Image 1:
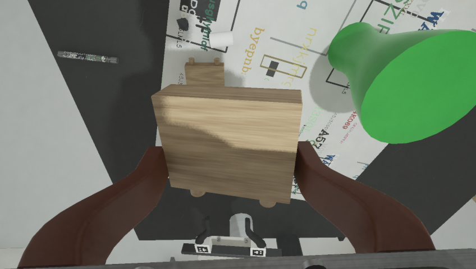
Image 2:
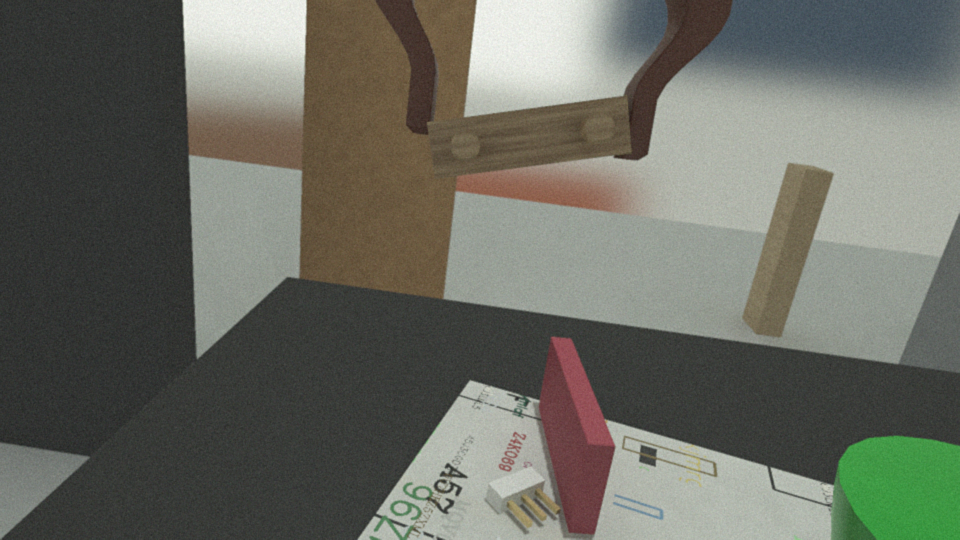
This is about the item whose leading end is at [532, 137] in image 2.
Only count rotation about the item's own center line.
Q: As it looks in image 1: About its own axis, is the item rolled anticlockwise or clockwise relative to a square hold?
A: Clockwise

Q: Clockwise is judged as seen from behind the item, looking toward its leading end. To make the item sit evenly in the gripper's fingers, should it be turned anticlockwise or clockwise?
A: Anticlockwise

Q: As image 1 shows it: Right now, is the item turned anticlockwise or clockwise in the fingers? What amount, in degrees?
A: Clockwise, 14 degrees
